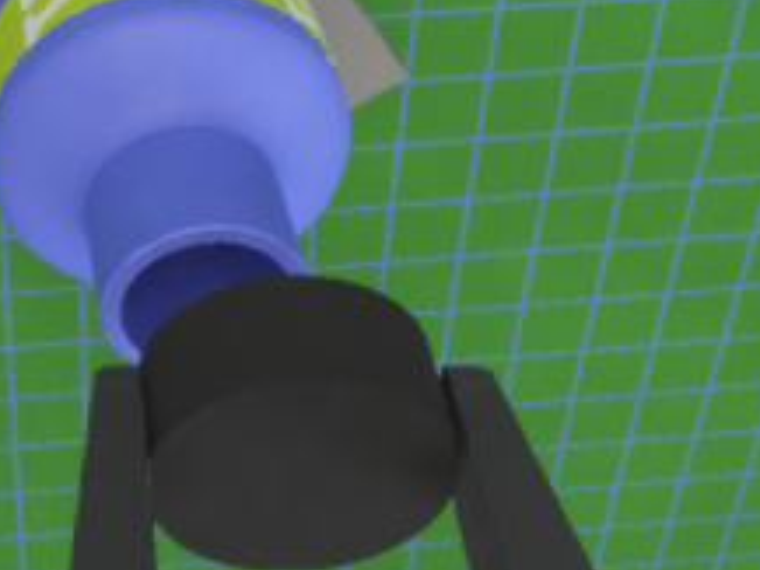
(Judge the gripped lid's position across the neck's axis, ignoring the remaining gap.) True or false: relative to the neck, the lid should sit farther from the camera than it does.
True
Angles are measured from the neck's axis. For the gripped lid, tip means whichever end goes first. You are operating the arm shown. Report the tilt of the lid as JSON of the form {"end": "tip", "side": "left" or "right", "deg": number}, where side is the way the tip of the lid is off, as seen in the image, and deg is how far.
{"end": "tip", "side": "right", "deg": 5}
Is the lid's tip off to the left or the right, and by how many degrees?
The right, 5°
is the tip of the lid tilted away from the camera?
no
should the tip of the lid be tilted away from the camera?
yes
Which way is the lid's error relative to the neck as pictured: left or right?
Right
